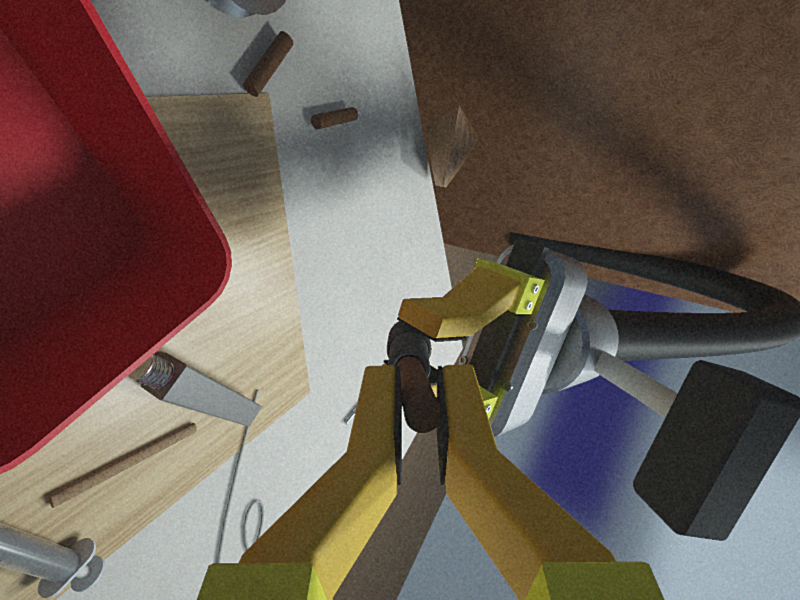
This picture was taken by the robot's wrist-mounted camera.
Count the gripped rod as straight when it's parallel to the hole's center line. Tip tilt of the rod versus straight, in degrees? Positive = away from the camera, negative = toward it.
+7°
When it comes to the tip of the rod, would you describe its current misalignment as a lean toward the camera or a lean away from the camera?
Away
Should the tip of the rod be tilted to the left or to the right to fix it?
The tip should be tilted to the right.
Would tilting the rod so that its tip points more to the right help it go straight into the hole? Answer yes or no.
yes
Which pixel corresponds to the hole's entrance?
(409, 368)
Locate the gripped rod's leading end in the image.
(409, 369)
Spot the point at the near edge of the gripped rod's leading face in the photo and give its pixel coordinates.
(408, 356)
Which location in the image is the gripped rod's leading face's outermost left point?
(395, 370)
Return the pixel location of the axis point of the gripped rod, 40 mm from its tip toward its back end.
(423, 414)
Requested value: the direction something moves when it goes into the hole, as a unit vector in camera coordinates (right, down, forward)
[0.01, -0.24, 0.97]
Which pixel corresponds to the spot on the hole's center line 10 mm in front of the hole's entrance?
(409, 381)
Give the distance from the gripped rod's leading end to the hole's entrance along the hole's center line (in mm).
0.9 mm
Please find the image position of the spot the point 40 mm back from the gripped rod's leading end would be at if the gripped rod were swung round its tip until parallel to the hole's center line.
(409, 433)
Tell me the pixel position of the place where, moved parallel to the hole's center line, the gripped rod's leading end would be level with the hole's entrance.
(409, 368)
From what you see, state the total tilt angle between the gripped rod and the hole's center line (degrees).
9 degrees
